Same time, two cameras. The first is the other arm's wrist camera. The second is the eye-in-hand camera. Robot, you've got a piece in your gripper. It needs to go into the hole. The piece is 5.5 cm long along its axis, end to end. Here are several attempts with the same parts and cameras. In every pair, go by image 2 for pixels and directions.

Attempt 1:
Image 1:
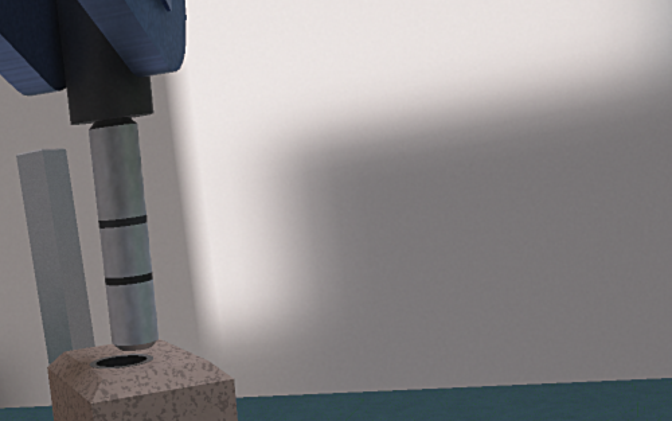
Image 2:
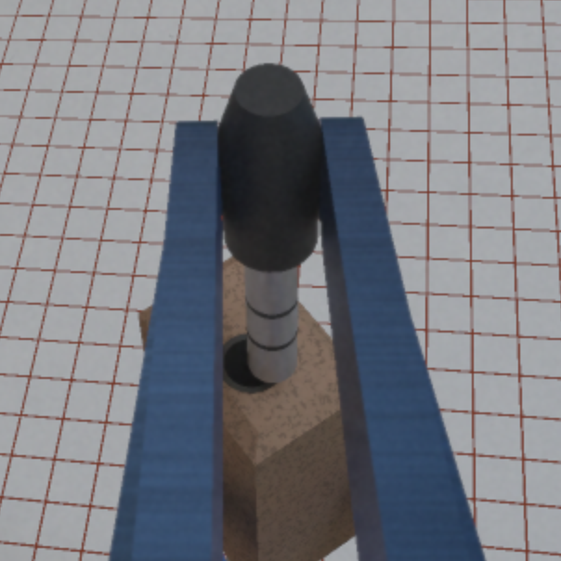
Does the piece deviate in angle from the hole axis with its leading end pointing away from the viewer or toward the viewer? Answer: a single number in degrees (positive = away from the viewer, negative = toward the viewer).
0
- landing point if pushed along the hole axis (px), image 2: (272, 372)
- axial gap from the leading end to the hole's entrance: 2.1 mm

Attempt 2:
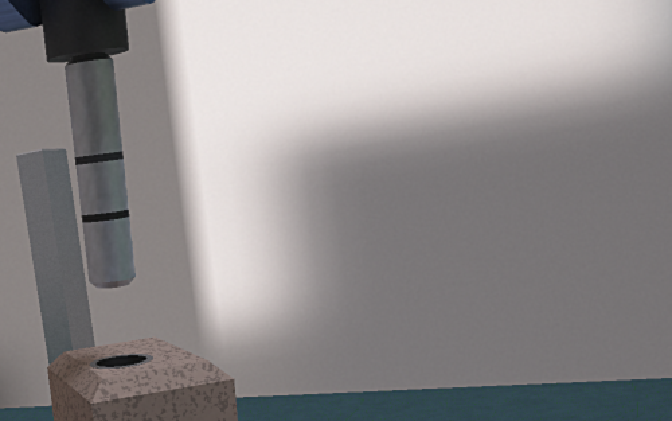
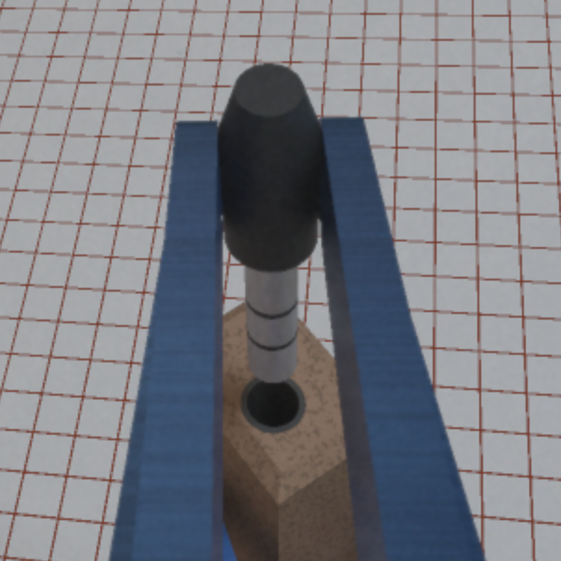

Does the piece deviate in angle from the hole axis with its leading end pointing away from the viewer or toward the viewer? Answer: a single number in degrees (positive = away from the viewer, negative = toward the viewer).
0
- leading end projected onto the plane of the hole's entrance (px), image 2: (273, 403)
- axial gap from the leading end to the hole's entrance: 10.5 mm

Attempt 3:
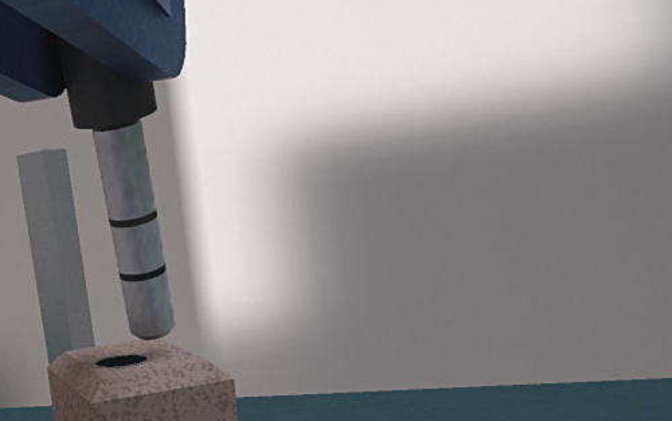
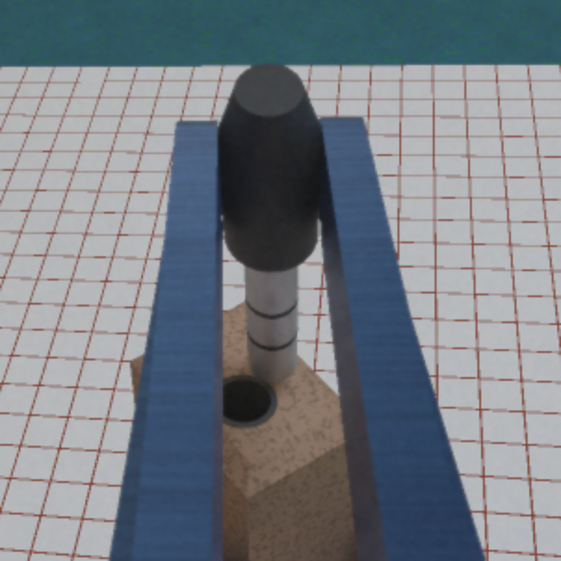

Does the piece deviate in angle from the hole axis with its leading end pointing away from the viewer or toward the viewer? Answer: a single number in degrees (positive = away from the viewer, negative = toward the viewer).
13
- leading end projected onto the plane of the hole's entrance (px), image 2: (272, 380)
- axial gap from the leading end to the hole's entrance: 3.0 mm

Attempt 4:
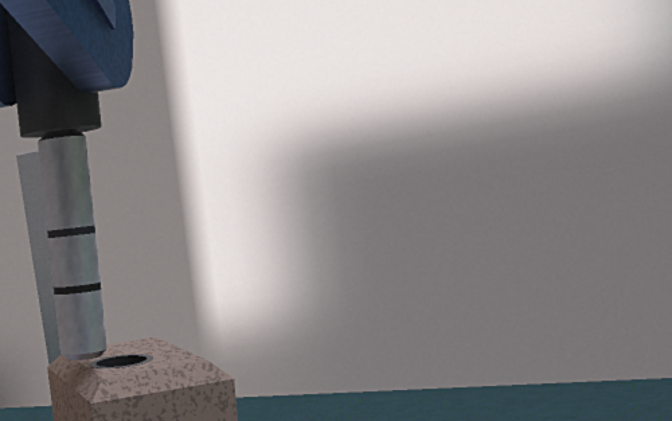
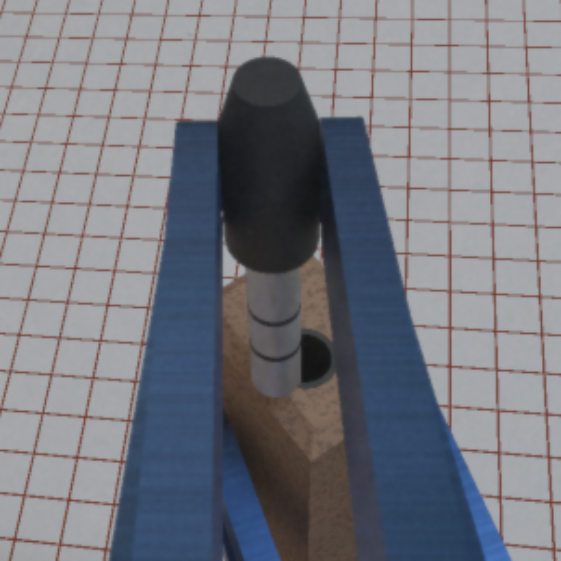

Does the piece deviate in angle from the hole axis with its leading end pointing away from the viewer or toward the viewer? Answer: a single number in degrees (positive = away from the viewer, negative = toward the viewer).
-3
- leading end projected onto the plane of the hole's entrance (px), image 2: (276, 385)
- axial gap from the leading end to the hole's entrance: 1.6 mm

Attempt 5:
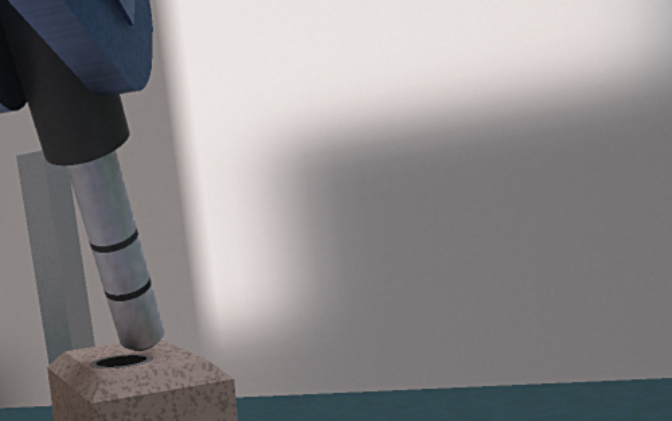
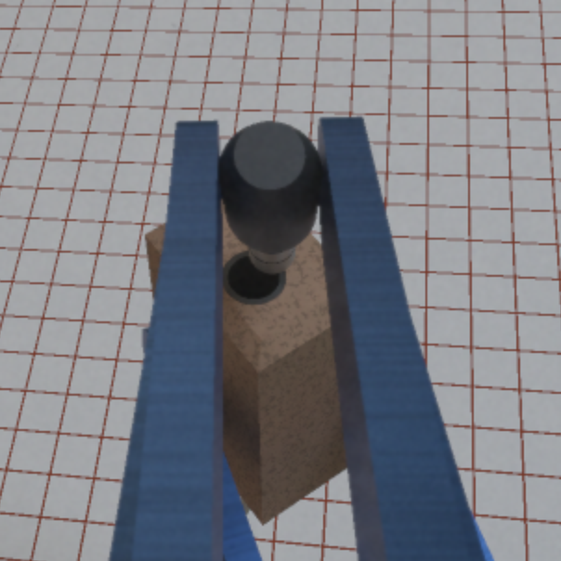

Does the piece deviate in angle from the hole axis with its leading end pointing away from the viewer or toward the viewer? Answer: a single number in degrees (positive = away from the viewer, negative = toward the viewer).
25
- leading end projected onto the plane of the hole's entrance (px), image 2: (272, 260)
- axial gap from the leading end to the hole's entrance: 2.1 mm
